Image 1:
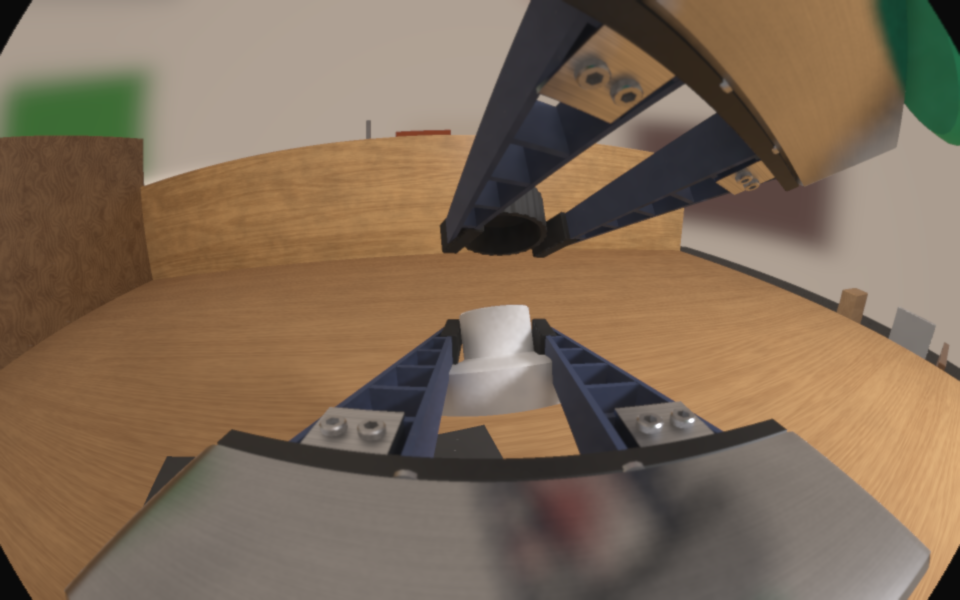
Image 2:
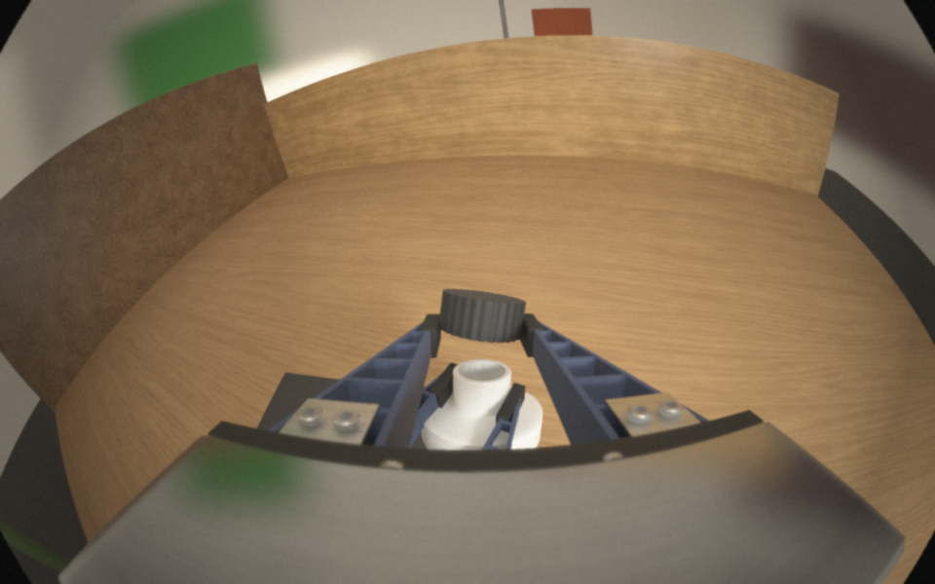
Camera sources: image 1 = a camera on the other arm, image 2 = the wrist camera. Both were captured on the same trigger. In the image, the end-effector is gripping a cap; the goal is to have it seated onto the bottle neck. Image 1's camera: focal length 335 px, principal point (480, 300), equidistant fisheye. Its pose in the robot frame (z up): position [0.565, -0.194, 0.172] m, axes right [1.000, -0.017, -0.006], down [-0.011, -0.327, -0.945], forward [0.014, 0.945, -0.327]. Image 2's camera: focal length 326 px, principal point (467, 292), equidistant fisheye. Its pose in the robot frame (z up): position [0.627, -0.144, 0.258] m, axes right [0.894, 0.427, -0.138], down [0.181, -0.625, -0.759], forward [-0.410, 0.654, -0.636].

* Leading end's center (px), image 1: (502, 236)
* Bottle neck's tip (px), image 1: (493, 311)
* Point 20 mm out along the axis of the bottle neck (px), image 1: (488, 267)
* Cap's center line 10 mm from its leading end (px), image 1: (500, 215)
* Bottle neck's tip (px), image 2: (482, 370)
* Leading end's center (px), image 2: (479, 331)
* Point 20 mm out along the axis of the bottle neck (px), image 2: (482, 334)
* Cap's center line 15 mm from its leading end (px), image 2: (484, 298)
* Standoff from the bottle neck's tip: 27.5 mm
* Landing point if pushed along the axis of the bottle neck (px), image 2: (478, 386)
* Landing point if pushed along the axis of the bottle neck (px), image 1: (511, 303)
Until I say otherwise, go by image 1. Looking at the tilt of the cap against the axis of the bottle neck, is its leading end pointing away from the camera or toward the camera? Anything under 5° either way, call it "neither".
Toward
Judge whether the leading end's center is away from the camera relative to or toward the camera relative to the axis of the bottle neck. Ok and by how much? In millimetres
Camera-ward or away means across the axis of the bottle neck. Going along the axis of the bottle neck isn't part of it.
Toward, 16.8 mm
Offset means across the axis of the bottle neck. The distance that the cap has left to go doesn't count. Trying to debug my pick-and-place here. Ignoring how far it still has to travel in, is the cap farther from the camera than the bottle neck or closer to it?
Closer
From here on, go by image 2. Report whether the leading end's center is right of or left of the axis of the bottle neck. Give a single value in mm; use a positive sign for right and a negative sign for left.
-1.5
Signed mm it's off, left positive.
1.5 mm
